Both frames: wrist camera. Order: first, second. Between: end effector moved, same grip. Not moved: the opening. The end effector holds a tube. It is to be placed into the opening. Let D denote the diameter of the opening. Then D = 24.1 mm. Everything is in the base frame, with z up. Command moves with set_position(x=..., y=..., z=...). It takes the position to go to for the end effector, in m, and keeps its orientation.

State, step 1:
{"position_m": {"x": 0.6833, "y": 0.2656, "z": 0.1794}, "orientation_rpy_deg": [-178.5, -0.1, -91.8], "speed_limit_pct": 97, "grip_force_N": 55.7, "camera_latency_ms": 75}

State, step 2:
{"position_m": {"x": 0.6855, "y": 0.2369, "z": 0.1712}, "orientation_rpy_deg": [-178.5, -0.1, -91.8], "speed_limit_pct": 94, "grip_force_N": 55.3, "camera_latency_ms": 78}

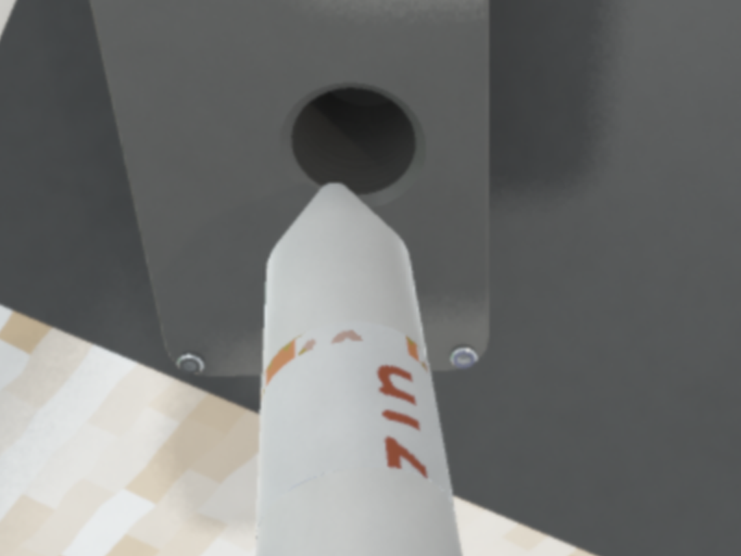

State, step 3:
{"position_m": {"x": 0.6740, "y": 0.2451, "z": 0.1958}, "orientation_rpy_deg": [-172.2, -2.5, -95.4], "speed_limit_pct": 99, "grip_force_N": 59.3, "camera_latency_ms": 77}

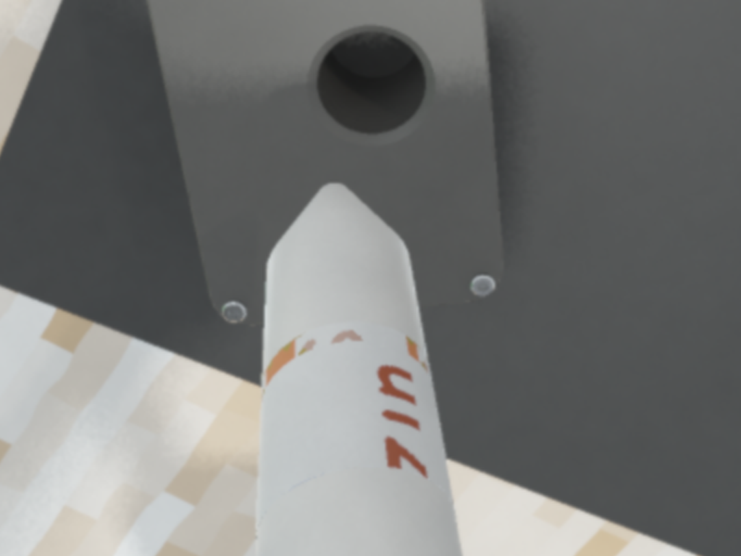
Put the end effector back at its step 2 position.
set_position(x=0.6855, y=0.2369, z=0.1712)

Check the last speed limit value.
99%

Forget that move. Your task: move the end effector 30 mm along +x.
set_position(x=0.7040, y=0.2451, z=0.1958)
